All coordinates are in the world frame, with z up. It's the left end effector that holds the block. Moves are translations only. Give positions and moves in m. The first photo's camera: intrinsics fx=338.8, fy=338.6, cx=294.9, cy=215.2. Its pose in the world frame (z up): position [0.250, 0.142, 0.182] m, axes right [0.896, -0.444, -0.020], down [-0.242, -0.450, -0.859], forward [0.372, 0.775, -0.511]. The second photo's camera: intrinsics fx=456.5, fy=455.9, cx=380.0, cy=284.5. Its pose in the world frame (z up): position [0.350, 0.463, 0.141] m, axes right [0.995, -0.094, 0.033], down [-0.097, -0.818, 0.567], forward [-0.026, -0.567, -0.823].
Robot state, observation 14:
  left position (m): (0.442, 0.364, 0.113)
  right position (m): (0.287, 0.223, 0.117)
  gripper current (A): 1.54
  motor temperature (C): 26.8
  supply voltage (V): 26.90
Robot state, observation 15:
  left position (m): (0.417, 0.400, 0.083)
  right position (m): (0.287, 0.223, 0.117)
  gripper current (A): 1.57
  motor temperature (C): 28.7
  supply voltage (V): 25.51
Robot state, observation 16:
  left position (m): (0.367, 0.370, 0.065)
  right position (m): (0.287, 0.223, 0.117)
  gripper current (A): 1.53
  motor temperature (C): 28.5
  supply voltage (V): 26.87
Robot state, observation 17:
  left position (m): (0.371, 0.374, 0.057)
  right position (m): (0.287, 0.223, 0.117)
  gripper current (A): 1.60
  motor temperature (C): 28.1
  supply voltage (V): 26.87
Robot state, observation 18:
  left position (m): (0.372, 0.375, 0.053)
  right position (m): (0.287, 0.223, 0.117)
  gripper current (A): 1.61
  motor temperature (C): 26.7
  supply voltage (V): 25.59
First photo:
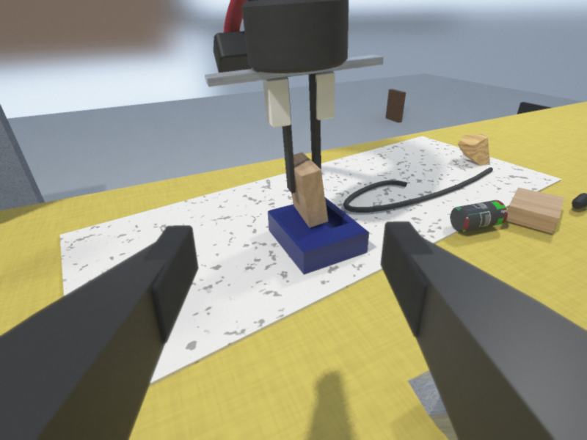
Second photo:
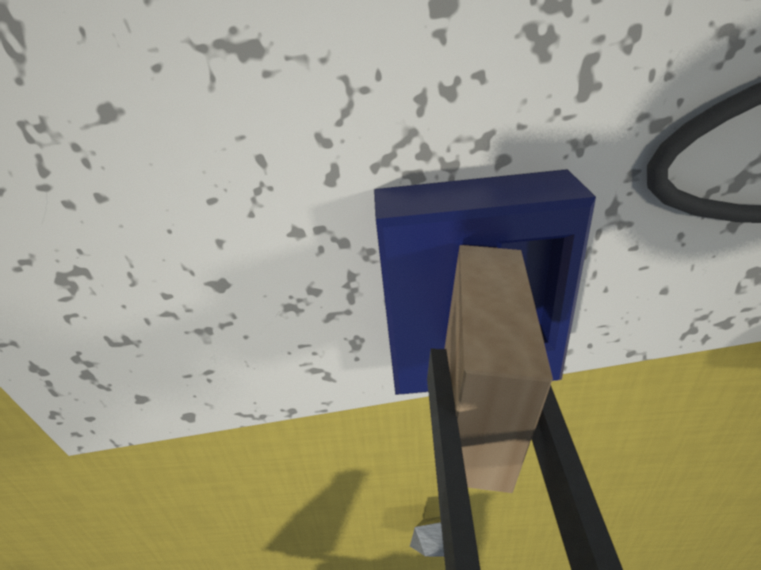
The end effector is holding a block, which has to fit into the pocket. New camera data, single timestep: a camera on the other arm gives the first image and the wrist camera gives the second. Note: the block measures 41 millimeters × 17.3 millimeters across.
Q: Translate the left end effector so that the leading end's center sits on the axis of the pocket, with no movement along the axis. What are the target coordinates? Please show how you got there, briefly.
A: Now at (0.372, 0.375, 0.053)
Move by (0.017, -0.003, 0.000)
x: 0.372 + 0.017 = 0.389
y: 0.375 - 0.003 = 0.372
z: 0.053 + 0.000 = 0.053
So: (0.389, 0.372, 0.053)
